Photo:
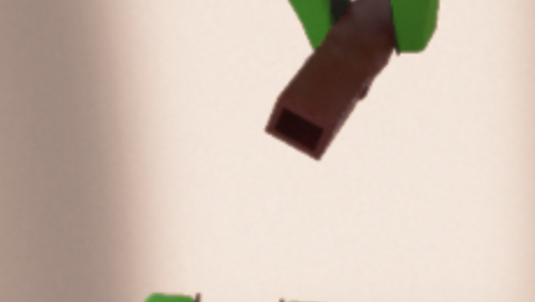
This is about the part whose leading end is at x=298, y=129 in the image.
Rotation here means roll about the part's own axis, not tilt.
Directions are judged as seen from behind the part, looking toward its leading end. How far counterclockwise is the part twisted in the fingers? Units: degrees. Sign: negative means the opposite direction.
+31.9
